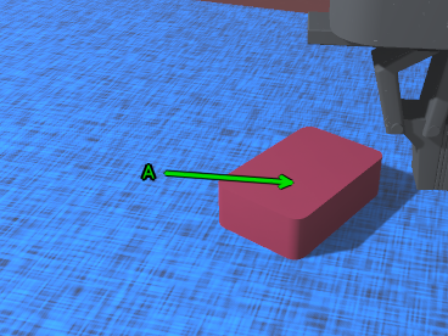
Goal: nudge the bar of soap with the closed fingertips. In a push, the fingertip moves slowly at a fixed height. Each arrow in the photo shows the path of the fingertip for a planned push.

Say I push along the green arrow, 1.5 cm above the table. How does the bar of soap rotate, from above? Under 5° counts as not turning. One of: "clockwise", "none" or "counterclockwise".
counterclockwise
